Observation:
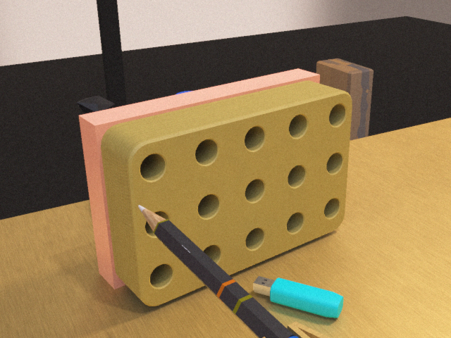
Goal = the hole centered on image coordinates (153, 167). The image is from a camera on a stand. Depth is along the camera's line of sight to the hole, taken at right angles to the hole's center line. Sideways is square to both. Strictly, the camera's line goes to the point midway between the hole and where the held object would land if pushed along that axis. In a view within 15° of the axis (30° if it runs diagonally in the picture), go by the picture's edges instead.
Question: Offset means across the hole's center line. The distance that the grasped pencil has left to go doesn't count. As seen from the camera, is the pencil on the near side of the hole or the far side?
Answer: near
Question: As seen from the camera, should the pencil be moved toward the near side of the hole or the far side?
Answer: far
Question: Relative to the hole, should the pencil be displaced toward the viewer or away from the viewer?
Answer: Away from the viewer
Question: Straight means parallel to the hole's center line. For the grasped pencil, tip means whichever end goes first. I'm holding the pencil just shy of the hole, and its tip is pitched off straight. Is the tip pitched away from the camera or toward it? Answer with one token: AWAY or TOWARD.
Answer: TOWARD
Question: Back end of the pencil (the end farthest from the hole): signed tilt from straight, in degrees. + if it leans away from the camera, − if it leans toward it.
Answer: 2°
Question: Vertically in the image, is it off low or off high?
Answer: Low
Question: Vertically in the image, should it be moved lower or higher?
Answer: Higher
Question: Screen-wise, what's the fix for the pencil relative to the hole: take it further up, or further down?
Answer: Take it further up on the screen.
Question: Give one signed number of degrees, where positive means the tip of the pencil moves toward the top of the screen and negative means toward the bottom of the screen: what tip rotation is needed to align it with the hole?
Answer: -4
